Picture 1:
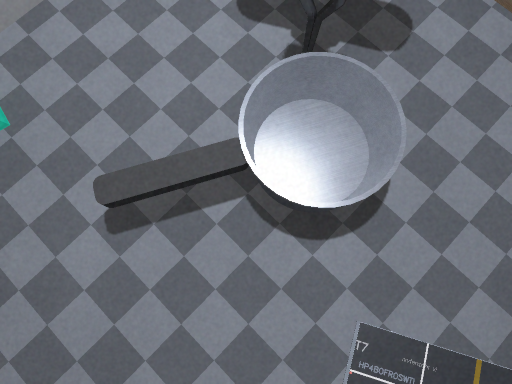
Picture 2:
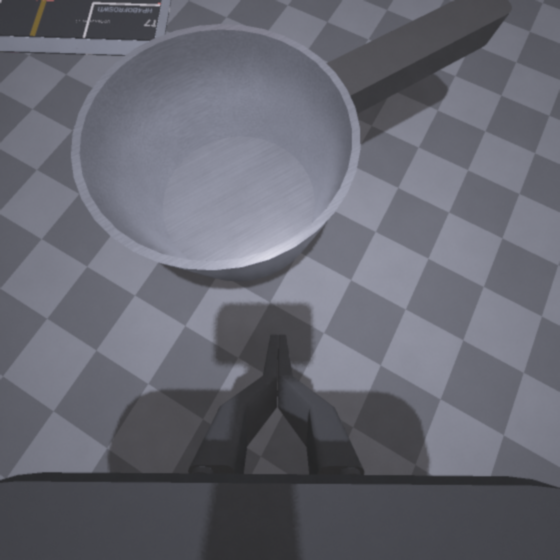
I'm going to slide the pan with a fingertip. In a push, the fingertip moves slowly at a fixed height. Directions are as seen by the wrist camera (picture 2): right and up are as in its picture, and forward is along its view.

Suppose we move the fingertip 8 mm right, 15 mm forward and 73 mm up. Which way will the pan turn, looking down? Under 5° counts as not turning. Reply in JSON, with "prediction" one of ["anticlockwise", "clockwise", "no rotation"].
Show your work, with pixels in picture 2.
The push goes from (278, 349) to (290, 224).
In picture 2, it goes mostly up.
The center of mass is at (245, 176). Projected to the push's height, it's at (247, 189).
The push's line passes right of the center of mass.
Pushing up, right of the center of mass, turns it counterclockwise.
Answer: {"prediction": "anticlockwise"}
